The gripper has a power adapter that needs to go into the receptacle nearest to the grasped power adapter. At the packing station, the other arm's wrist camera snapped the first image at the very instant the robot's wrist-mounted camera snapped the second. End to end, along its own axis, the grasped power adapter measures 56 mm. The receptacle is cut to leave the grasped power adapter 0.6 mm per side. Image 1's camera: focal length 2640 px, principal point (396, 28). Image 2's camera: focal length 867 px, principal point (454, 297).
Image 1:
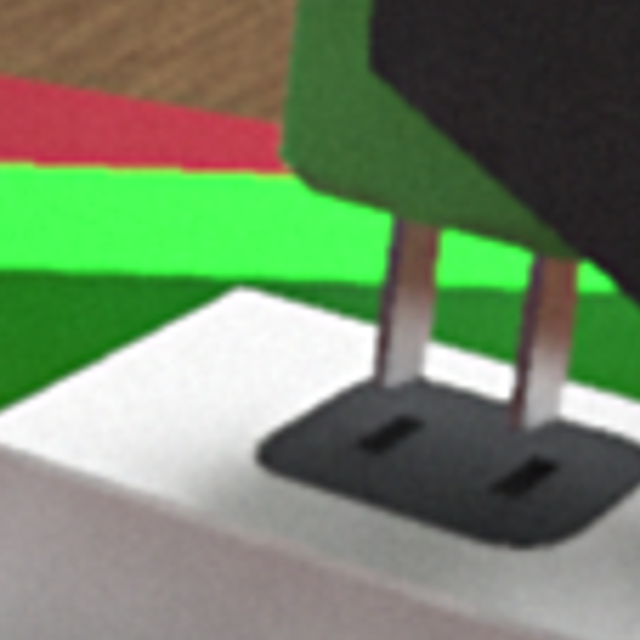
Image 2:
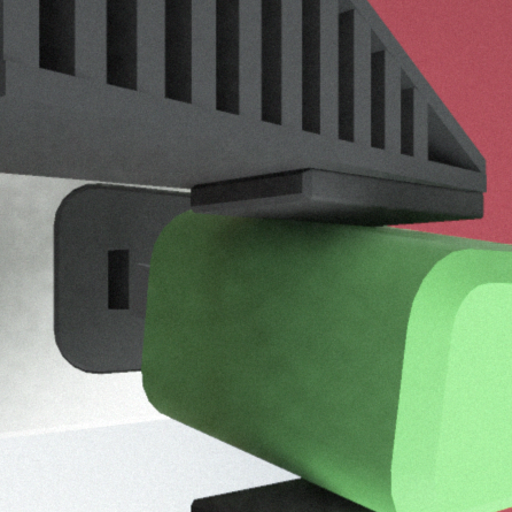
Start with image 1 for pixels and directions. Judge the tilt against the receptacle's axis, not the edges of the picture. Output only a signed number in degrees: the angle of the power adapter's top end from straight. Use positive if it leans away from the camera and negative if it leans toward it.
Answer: 7.6
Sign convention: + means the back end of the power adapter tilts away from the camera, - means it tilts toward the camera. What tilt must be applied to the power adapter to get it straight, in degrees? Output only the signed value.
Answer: -7.6
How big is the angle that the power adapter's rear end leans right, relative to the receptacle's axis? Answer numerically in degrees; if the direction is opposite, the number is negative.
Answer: +4.7
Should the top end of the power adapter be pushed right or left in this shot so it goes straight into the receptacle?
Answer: Left.
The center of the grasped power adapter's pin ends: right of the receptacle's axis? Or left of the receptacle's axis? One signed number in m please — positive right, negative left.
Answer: +0.0004
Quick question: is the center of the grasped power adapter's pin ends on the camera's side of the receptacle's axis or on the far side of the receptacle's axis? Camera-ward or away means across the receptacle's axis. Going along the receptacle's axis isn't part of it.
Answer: far side
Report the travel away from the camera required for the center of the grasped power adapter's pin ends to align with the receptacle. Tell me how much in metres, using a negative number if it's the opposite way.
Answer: -0.0013
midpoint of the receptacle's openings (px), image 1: (456, 455)
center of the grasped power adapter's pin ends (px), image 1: (463, 404)
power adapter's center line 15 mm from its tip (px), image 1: (488, 224)
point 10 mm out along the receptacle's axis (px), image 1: (462, 340)
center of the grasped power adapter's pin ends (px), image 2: (184, 289)
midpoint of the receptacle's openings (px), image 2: (164, 279)
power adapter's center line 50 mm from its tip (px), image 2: (490, 373)
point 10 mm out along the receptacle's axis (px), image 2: (209, 278)
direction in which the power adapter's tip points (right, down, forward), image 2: [-0.75, -0.16, 0.64]
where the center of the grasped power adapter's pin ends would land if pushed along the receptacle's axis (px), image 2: (167, 289)
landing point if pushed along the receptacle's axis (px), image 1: (461, 448)
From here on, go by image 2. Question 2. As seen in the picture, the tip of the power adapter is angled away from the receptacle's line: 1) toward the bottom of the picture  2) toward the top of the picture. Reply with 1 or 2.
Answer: 2
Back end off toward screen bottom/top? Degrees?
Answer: Toward screen bottom, 8.9°
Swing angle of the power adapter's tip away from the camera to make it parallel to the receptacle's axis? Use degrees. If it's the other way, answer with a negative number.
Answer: -0.5
